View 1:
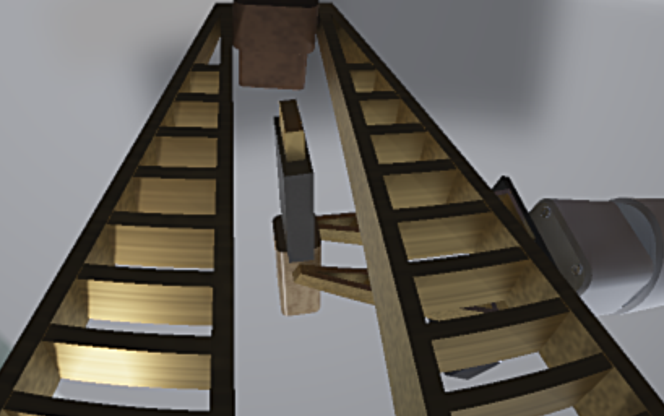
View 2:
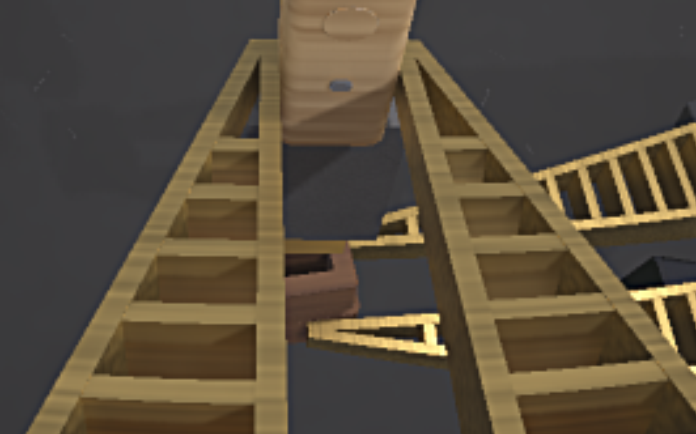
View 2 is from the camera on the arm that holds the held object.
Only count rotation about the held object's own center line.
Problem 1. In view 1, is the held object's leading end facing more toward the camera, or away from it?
toward
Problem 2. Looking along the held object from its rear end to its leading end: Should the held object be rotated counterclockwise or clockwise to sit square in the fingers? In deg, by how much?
0 deg
